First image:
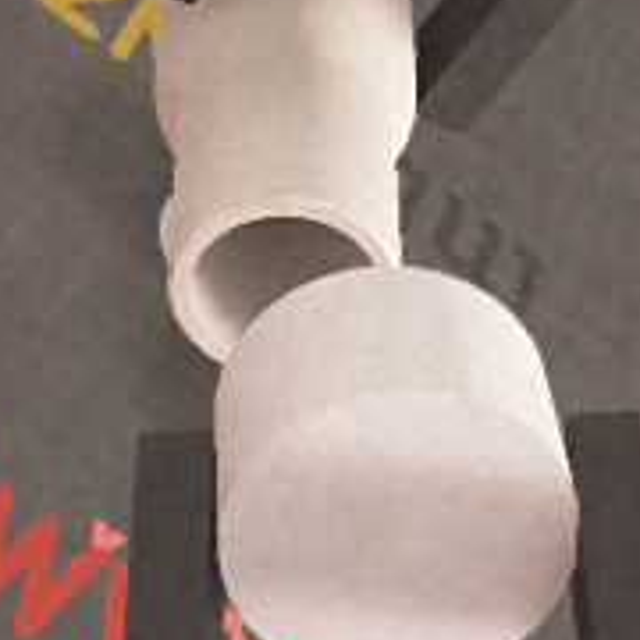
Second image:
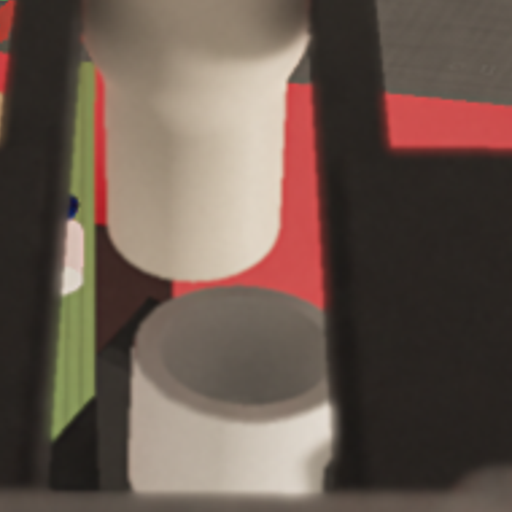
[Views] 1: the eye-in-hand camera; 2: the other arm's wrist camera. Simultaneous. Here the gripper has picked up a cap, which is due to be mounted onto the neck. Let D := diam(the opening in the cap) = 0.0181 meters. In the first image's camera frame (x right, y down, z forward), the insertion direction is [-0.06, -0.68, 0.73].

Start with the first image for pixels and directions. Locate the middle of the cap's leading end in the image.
[381, 410]
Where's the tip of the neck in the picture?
[285, 293]
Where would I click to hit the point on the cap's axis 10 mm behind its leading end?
[393, 491]
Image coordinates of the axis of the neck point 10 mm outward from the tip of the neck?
[284, 382]
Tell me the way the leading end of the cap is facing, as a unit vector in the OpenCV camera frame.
[-0.11, -0.55, 0.83]
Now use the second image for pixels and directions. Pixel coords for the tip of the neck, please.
[193, 222]
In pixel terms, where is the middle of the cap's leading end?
[245, 348]
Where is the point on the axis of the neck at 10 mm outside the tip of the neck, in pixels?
[192, 293]
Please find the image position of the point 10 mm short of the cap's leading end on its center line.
[239, 425]
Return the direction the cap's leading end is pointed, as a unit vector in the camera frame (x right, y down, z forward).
[0.06, -0.91, -0.40]
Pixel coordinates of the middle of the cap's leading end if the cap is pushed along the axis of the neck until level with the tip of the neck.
[248, 250]
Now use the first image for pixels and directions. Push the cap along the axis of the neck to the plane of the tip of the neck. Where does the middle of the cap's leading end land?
[376, 284]
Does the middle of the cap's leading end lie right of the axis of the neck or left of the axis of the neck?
Right
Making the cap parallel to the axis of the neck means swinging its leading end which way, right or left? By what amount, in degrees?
3 degrees right
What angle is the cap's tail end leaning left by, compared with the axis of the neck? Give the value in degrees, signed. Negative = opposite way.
-3
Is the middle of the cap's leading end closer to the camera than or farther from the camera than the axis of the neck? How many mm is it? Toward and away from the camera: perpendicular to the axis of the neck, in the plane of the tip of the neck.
0.7 mm closer
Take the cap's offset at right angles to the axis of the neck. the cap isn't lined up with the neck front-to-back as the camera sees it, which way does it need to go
back, away from the camera
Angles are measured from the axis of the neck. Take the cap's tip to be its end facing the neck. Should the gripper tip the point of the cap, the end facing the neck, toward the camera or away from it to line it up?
Toward the camera
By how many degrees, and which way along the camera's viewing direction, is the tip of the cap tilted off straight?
10° away from the camera
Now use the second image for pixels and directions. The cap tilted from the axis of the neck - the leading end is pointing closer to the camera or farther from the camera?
Farther
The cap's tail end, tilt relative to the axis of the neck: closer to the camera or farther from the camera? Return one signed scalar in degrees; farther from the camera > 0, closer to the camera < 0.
-10
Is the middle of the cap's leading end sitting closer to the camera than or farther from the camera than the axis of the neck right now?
Closer
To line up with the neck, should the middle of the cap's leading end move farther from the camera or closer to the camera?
Farther
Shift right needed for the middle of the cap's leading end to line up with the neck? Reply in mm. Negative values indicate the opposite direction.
-5.6
